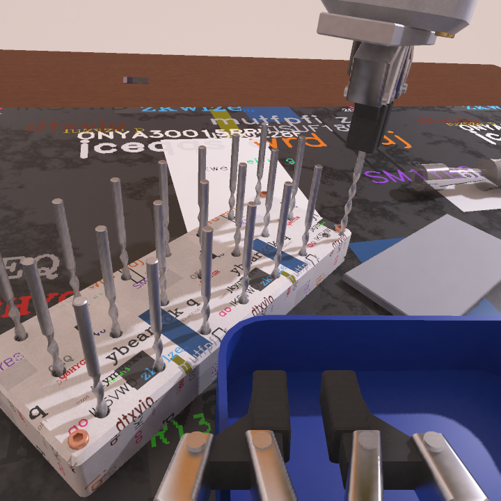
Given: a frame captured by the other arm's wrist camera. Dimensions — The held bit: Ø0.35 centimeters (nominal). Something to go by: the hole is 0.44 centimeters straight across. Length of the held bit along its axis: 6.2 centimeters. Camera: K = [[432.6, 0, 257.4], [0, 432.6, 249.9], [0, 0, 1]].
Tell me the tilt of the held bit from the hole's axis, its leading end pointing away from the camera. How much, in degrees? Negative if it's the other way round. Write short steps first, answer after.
Leading end at [340, 234]
30 mm back along its center line: [355, 180]
If it were straight, that would be at [353, 183]
The difference has a component of 3.2 px away from the camera
At about 0.88 px/mm, that's 3.2 / 0.88 = 3.6 mm
Its rear end leans asin(3.6 / 30) = 7° that way, so its leading end points towards the camera
Answer: -7
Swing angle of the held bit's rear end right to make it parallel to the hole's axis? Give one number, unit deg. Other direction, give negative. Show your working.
Leading end at [340, 234]
30 mm back along its center line: [355, 180]
If it were straight, that would be at [353, 183]
The difference has a component of 1.1 px right
At about 2.1 px/mm, that's 1.1 / 2.1 = 0.5 mm
Its rear end leans asin(0.5 / 30) = 1° that way, so its leading end points left
Answer: -1
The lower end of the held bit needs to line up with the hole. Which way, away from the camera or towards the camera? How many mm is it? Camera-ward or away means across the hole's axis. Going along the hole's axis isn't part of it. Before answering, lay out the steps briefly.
Leading end at [340, 234], hole at [326, 234]
Gap along the axis ≈ 2.3 mm
Pushed straight in, it lands at [340, 238]
Its miss has a component of 0.5 px towards the camera
Scale that way ≈ 1.02 px/mm
Offset = 0.5 / 1.02 = 0.5 mm
Answer: 0.5 mm away
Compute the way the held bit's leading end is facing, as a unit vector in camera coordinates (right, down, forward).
[-0.14, 0.86, 0.49]
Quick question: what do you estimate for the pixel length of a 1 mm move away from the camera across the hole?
1.0
